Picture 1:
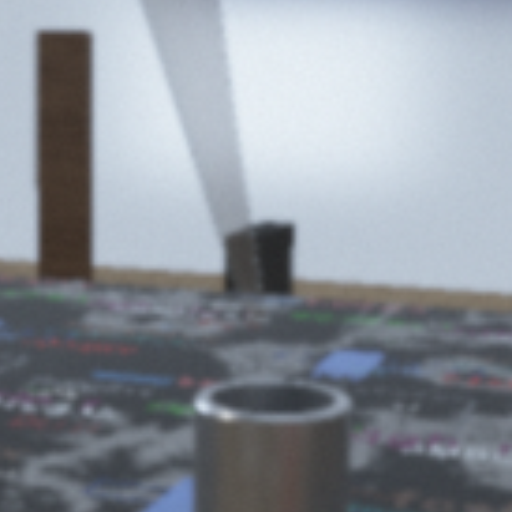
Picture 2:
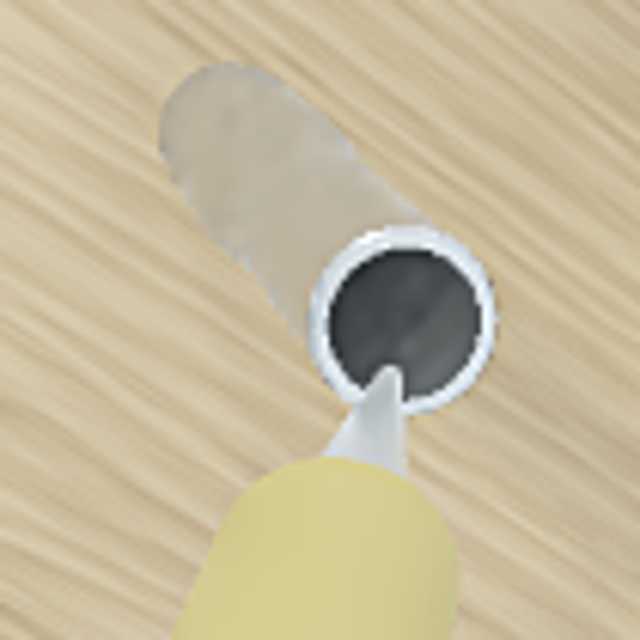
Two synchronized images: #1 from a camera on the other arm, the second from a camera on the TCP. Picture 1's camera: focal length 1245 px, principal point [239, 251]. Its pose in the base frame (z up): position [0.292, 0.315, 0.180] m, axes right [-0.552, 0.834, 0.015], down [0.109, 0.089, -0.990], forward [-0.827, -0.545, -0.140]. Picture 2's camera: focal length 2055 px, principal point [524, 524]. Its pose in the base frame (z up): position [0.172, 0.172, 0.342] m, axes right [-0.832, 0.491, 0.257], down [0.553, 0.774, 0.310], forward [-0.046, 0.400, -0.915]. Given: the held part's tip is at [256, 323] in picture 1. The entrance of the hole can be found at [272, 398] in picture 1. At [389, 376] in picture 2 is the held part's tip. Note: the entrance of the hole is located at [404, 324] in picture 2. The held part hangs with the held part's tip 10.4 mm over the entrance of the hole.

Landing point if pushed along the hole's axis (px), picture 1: [255, 406]
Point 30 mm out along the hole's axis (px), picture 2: [473, 399]
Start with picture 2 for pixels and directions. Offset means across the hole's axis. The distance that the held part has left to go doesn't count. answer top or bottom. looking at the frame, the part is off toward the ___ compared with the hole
bottom
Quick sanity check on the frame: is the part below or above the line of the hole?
Below
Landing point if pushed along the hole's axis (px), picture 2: [369, 351]
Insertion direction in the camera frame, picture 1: [-0.01, 0.99, 0.14]
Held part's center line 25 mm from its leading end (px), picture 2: [369, 451]
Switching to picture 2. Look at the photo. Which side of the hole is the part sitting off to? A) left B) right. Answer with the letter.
A
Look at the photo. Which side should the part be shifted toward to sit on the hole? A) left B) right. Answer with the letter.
B
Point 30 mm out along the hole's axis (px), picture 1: [277, 160]
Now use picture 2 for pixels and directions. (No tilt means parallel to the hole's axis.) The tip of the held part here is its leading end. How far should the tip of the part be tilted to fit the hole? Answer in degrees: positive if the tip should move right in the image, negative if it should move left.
-15.3°
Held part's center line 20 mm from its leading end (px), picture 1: [219, 166]
